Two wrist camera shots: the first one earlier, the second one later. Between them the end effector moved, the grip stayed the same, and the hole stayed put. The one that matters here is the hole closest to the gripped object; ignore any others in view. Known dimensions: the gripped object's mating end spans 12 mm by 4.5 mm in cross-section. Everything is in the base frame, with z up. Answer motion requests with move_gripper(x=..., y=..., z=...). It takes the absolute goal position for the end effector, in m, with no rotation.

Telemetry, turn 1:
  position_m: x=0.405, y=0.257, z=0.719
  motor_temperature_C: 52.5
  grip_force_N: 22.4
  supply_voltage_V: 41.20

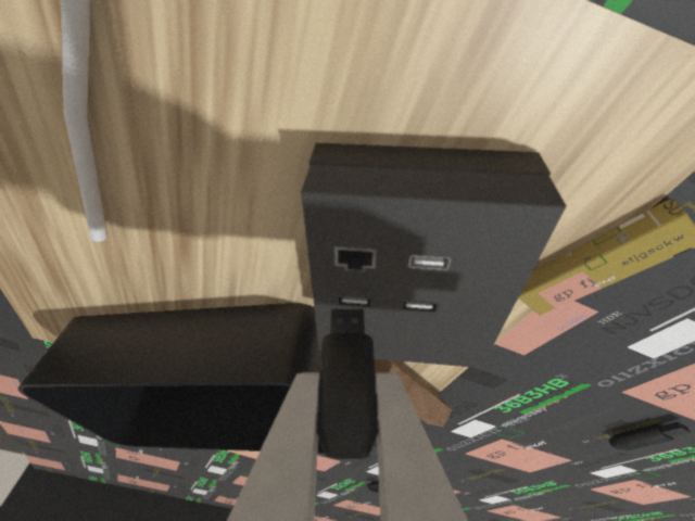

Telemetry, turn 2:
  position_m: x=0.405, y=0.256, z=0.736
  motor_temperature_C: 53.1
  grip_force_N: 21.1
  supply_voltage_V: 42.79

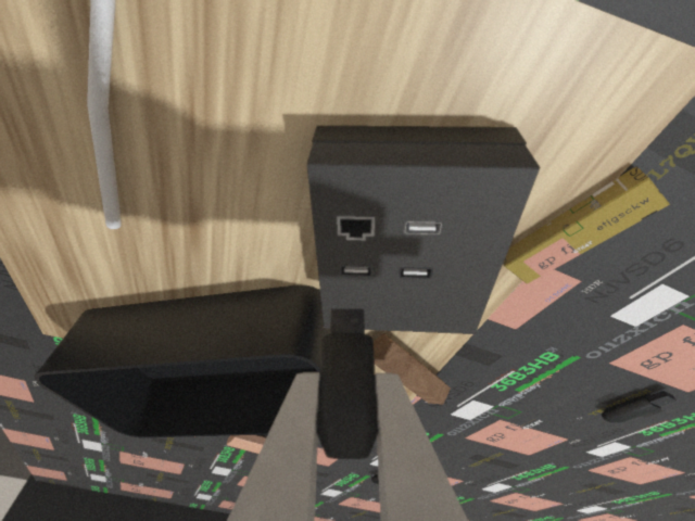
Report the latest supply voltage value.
42.79 V
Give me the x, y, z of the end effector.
x=0.405, y=0.256, z=0.736
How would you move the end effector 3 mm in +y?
move_gripper(x=0.405, y=0.259, z=0.736)
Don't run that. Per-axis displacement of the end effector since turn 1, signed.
x=0.000, y=-0.001, z=0.017
